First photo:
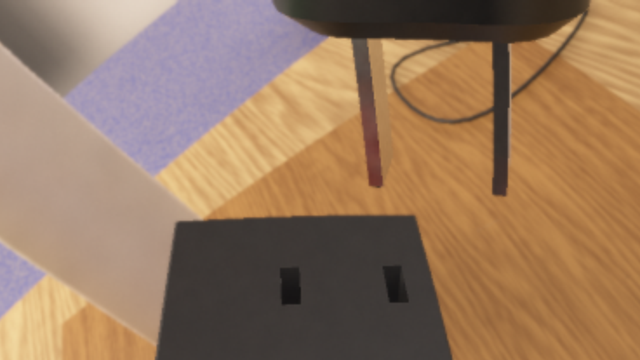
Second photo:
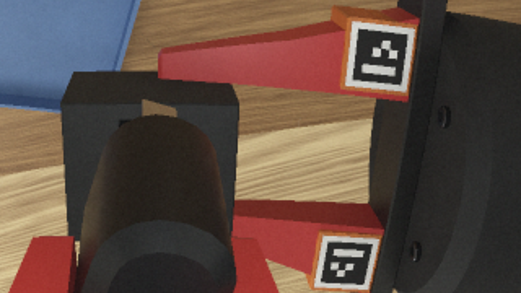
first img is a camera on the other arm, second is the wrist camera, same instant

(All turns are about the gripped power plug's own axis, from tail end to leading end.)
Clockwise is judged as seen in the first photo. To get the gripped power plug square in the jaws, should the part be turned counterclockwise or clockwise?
Counterclockwise
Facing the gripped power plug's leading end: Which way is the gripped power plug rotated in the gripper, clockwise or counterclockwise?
Counterclockwise
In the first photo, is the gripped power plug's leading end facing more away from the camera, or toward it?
Away
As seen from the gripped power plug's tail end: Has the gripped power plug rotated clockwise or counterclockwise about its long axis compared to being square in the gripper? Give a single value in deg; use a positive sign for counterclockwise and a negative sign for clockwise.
-17
